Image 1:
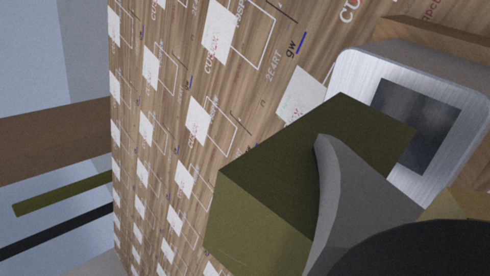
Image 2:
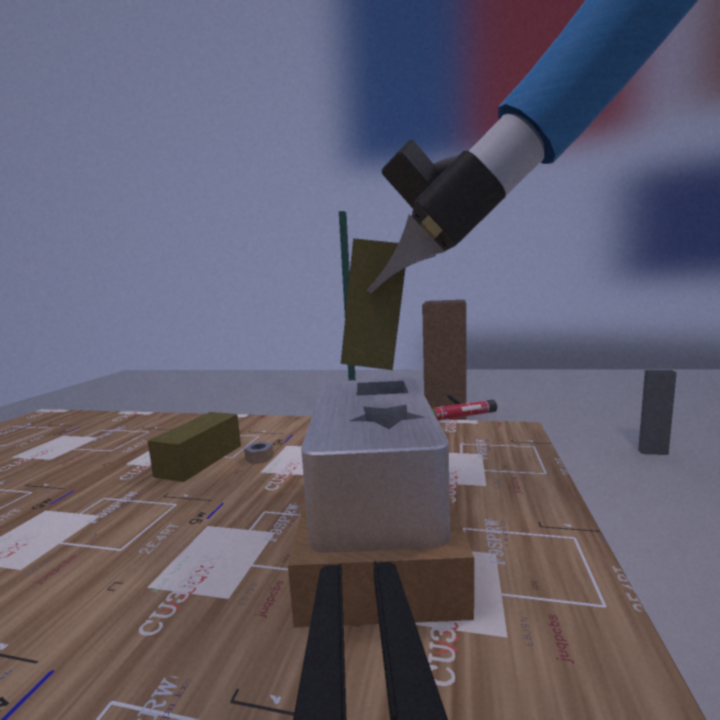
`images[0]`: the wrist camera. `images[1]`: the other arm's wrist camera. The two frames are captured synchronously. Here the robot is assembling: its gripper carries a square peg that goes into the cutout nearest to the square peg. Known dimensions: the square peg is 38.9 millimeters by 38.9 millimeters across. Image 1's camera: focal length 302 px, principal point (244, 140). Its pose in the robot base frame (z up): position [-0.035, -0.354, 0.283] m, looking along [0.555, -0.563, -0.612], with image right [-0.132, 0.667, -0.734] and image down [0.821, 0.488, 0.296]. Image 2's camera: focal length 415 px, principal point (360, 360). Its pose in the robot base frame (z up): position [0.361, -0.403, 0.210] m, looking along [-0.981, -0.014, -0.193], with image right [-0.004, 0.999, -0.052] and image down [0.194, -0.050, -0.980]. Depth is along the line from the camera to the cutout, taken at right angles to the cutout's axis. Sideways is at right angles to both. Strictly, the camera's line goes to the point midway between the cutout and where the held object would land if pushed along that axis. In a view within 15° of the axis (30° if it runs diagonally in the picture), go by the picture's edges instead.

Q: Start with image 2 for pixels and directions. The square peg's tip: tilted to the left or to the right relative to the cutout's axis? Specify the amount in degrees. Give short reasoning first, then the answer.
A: Tip at (368, 362)
50 mm back along its center line: (375, 298)
If it were straight, that would be at (365, 297)
The difference has a component of 10.5 px to the right
At about 1.32 px/mm, that's 10.5 / 1.32 = 8.0 mm
Its rear end leans asin(8.0 / 50) = 9° that way, so its tip points to the left
So: left, 9°
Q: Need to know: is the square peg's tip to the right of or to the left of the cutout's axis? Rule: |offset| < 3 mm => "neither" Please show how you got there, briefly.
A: Tip at (368, 362), cutout at (381, 387)
Gap along the axis ≈ 22.9 mm
Pushed straight in, it lands at (369, 390)
Its miss has a component of 11.8 px to the left
Scale that way ≈ 1.25 px/mm
Offset = 11.8 / 1.25 = 9.4 mm
So: left
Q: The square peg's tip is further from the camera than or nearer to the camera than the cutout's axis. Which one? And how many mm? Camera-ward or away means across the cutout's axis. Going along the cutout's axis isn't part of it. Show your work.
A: Image 2: tip at (368, 362), cutout at (381, 387)
Image 1: tip at (359, 141), cutout at (401, 126)
Let g be the gap along the axis, d the offset away from image 2's camera, and s the offset to the right in image 2
s ≈ -9.5 mm
In image 2 it looks 20.2 mm out along the axis: 0.97 g + 0.26 d = 20.2
In image 1 it looks 19.9 mm out along the axis: 0.45 g - 0.8 d - 0.4 s = 19.9
Solving: g = 22.8 mm, d = -7.3 mm
So: nearer, 7.3 mm
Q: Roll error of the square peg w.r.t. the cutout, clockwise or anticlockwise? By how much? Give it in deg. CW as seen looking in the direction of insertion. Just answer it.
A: clockwise, 5°
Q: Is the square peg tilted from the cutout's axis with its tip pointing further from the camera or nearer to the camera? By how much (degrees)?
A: 0°
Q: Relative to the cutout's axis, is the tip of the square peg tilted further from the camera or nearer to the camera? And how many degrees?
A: 0°
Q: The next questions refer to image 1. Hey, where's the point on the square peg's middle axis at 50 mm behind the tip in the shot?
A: (314, 188)
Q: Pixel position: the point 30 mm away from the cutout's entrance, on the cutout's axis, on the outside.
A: (374, 144)
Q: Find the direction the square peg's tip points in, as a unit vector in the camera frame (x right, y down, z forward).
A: [0.62, -0.37, 0.69]
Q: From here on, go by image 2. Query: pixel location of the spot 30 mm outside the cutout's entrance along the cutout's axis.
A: (379, 351)
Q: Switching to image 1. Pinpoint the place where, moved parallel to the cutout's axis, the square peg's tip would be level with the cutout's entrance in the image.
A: (379, 129)
